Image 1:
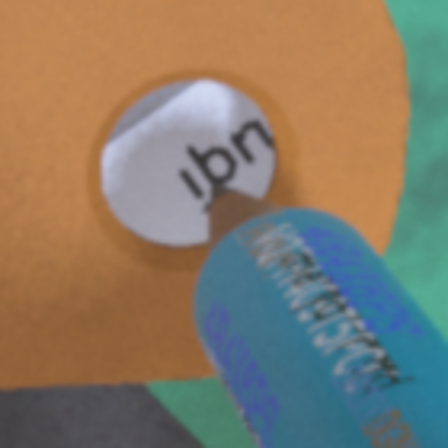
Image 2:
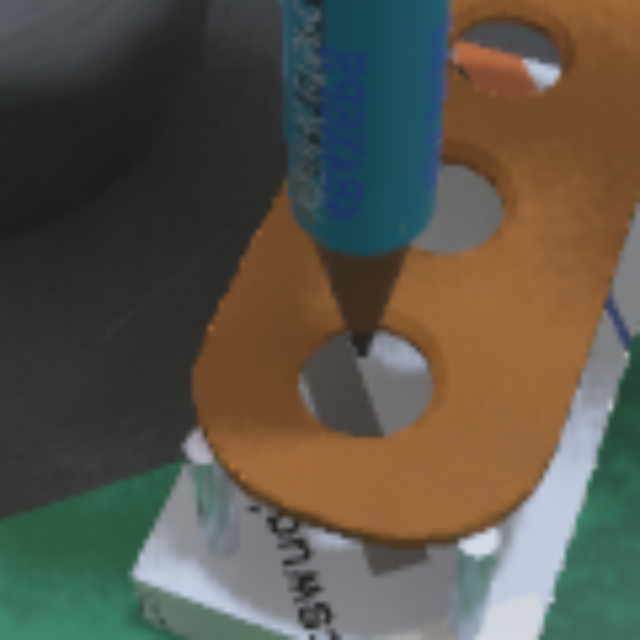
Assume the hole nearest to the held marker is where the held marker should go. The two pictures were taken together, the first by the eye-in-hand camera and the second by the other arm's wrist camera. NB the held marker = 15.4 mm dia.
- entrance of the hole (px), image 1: (194, 171)
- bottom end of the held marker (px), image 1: (218, 191)
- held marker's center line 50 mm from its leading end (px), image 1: (349, 390)
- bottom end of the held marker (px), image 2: (362, 352)
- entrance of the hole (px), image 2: (366, 372)
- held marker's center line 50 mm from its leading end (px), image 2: (365, 60)
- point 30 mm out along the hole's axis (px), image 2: (368, 227)
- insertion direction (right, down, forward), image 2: [-0.09, 0.69, 0.71]
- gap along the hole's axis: 6 mm
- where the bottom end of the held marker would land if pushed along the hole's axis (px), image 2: (361, 378)
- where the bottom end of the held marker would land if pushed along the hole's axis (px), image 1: (204, 173)
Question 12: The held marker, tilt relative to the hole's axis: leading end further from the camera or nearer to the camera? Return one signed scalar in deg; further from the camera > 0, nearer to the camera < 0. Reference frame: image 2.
-1
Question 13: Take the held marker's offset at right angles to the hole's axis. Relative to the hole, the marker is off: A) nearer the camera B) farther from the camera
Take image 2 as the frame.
A
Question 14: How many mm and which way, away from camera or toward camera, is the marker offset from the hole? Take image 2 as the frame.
1 mm toward the camera.
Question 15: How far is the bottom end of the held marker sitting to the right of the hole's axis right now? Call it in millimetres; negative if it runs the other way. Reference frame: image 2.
-1
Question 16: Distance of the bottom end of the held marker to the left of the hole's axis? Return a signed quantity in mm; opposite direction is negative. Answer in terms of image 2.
1
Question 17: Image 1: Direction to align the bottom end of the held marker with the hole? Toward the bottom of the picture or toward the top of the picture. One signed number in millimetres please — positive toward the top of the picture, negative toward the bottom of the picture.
0
